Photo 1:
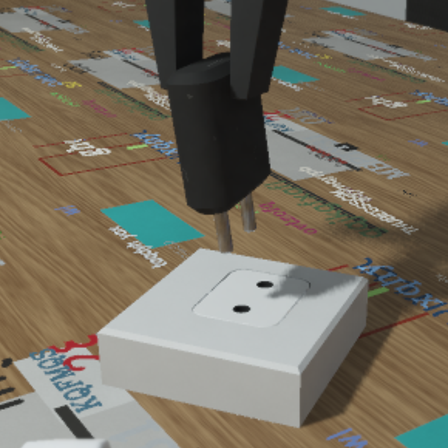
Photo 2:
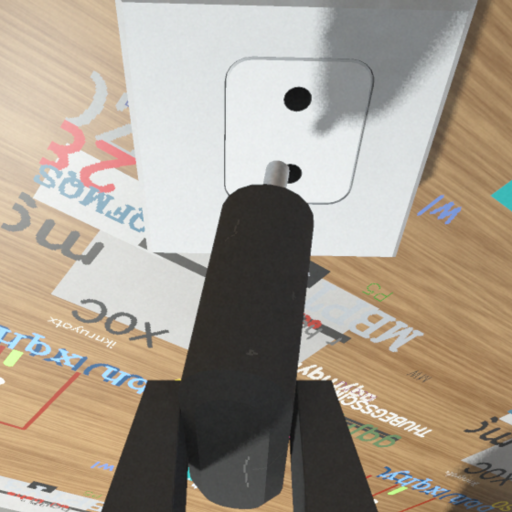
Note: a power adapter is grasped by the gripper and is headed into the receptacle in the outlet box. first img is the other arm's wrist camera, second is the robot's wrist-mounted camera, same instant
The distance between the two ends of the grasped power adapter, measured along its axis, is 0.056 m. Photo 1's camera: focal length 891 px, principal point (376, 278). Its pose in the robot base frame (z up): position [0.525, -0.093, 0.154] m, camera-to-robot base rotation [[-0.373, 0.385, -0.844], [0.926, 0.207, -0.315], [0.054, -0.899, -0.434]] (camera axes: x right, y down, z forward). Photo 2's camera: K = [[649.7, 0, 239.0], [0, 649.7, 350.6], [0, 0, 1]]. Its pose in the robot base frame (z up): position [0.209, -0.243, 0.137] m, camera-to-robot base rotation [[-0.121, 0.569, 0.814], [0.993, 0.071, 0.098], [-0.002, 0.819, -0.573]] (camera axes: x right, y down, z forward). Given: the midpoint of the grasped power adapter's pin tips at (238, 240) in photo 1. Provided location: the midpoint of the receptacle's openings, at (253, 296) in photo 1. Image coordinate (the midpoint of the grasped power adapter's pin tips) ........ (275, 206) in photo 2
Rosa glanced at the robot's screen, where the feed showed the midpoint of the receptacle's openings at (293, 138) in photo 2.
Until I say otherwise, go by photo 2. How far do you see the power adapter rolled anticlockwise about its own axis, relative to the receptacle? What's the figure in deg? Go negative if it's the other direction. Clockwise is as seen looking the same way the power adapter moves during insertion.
1
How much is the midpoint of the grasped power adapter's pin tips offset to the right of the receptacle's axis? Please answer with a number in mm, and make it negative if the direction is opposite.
-4
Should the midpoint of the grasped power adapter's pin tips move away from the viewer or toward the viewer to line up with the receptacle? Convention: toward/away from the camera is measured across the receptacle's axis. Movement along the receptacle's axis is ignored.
toward
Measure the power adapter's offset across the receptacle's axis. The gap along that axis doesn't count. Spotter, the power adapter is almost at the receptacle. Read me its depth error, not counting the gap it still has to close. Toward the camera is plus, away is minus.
-1 mm
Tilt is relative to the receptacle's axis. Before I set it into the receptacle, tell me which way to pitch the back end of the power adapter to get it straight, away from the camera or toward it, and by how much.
Away from the camera by 2°
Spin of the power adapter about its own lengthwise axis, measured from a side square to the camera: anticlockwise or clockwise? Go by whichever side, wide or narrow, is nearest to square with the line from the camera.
anticlockwise
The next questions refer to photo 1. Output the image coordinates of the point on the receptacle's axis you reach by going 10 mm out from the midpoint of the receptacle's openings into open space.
(253, 268)
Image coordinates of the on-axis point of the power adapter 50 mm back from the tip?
(215, 83)
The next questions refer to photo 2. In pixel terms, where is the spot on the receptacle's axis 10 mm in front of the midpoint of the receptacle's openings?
(295, 169)
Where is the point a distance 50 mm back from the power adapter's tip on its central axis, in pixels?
(239, 425)
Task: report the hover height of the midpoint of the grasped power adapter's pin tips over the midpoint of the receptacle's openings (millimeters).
20 mm
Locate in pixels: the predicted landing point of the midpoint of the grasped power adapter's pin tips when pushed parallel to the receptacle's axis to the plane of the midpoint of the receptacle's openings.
(272, 143)
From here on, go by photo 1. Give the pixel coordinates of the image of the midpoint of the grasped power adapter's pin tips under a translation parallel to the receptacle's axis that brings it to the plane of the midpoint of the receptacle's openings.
(239, 296)
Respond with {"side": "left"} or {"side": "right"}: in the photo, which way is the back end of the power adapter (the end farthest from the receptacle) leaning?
{"side": "left"}
